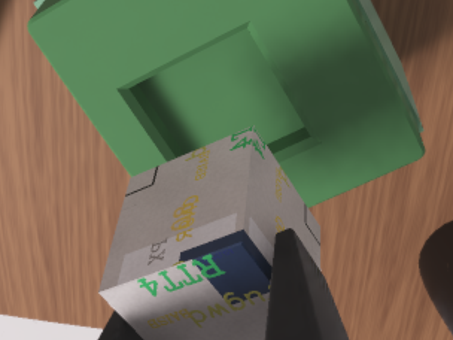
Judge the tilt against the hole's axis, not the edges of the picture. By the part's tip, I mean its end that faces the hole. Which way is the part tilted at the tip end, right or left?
Right
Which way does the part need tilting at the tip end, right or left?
Left
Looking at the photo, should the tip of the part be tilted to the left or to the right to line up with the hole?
To the left.
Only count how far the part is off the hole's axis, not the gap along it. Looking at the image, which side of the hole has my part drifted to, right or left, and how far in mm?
Right, 4 mm
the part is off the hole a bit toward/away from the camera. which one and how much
away, 5 mm
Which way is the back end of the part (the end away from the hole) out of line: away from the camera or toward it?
Away from the camera
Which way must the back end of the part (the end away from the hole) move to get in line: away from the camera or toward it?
Toward it
